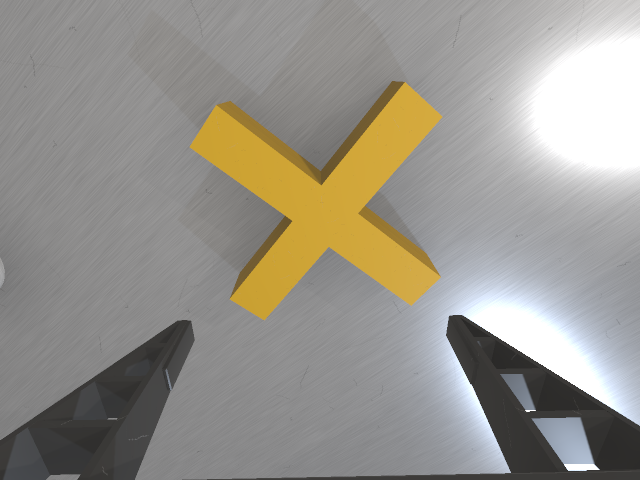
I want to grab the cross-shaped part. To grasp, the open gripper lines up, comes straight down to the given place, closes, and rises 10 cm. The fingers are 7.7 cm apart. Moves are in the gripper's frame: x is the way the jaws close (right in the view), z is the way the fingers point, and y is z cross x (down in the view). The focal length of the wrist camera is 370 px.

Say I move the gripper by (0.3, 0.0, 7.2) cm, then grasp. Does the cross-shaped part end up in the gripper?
No

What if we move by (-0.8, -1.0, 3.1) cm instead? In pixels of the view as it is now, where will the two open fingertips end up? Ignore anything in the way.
(193, 256) and (401, 252)

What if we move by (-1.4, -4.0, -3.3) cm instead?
(22, 265) and (454, 258)
